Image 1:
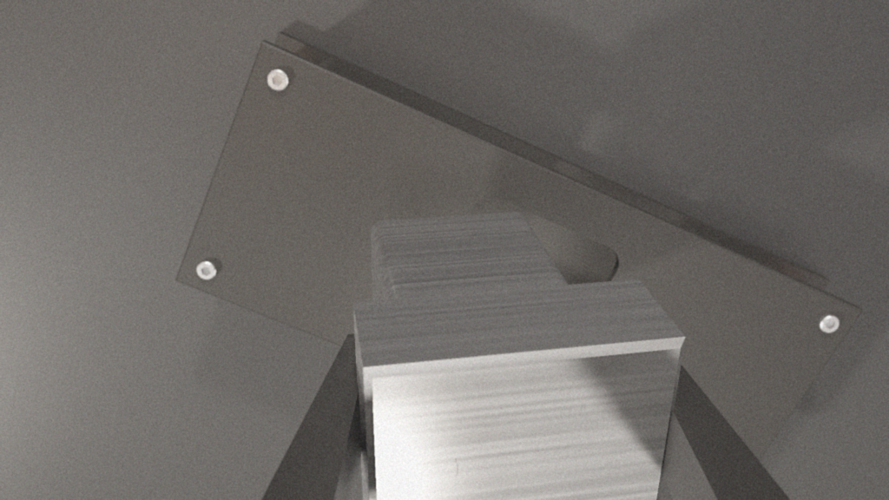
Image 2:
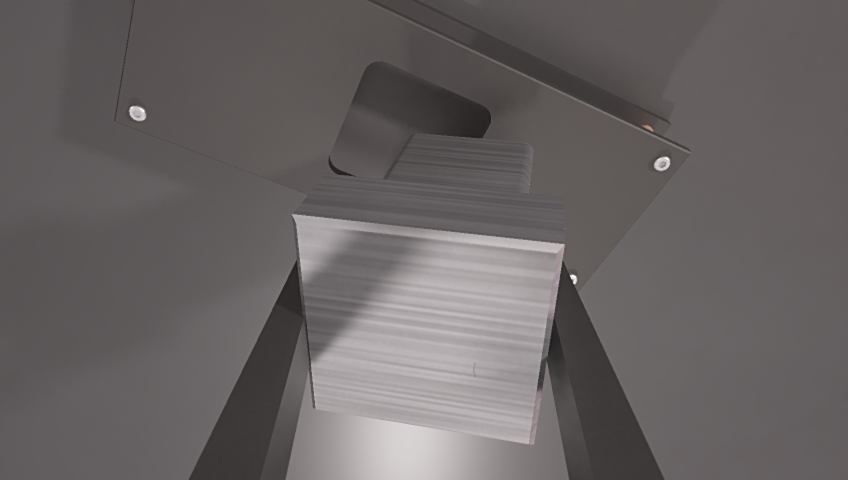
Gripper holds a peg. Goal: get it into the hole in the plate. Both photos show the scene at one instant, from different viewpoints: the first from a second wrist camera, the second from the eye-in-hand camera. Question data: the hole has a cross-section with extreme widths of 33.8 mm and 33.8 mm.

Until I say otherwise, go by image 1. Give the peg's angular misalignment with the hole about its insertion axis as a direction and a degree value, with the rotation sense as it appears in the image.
anticlockwise 24 deg

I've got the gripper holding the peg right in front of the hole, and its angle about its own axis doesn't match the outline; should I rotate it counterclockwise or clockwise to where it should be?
Rotate it 24° clockwise.

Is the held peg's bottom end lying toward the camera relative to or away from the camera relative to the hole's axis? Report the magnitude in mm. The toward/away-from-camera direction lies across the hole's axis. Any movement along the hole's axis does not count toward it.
8.9 mm toward

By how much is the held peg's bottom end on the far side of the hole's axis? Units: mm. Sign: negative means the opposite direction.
-8.9

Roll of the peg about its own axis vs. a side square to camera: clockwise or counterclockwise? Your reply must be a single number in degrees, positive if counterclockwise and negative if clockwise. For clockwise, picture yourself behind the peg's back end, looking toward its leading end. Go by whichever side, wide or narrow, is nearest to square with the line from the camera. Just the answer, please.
-18

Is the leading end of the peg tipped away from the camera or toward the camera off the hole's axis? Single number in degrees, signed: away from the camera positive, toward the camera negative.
-7

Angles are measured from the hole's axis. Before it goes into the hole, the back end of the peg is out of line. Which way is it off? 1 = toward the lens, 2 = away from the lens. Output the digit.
2

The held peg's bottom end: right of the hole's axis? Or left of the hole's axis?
left

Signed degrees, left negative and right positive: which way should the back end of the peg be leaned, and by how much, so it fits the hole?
-10°

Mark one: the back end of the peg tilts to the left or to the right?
right
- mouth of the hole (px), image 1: (518, 291)
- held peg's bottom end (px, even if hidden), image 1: (448, 283)
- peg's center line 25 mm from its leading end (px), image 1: (474, 353)
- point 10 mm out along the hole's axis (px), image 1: (522, 310)
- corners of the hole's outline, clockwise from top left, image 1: (480, 190), (626, 254), (553, 383), (414, 327)
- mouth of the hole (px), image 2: (407, 141)
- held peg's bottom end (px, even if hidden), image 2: (467, 193)
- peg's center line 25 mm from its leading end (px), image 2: (451, 244)
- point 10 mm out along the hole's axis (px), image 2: (406, 160)
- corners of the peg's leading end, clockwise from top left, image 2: (411, 134), (531, 144), (519, 249), (411, 237)
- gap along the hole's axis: 13.3 mm
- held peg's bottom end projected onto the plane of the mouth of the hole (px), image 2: (465, 167)
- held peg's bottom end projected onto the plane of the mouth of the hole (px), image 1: (448, 259)

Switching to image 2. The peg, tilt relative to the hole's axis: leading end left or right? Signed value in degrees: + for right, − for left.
10

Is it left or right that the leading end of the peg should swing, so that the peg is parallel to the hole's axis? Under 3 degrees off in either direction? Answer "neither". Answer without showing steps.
left

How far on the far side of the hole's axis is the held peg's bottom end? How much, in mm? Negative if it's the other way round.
7.6
